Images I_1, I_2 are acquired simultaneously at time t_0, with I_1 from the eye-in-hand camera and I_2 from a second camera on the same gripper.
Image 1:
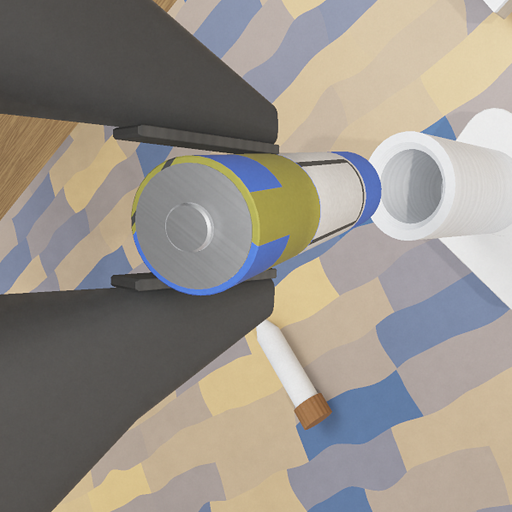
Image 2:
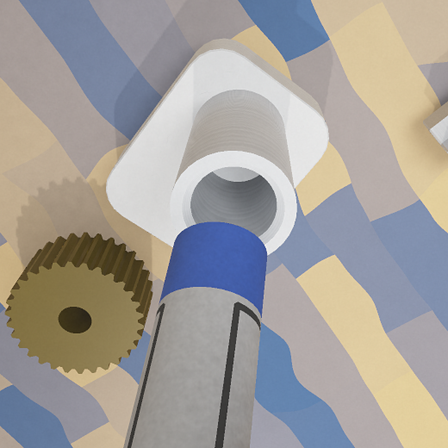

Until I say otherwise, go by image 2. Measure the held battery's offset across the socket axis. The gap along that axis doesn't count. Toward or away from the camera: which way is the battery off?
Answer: Toward the camera

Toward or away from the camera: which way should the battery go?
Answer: Away from the camera

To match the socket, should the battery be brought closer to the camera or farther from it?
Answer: Farther

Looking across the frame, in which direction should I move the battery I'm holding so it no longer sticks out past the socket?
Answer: To the right.

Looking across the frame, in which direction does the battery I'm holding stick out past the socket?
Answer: To the left.

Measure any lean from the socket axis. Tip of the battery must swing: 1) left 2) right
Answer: 1

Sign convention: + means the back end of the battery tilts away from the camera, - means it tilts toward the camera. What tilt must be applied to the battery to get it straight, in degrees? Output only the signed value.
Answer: -21

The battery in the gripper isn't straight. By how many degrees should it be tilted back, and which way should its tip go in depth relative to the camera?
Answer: 21°, tip away from the camera
